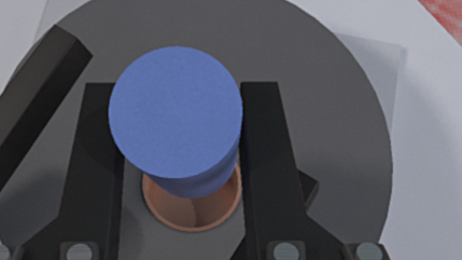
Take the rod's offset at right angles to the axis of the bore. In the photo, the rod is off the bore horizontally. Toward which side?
The left side

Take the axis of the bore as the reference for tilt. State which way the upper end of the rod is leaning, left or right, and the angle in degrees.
Left, 3 degrees

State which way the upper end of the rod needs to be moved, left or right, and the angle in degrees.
Right, 3 degrees

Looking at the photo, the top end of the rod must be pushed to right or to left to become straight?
right

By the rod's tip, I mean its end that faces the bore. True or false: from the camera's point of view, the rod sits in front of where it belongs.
True

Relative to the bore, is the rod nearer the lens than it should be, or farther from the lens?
Nearer

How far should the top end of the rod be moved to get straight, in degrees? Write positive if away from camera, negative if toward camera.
+11°
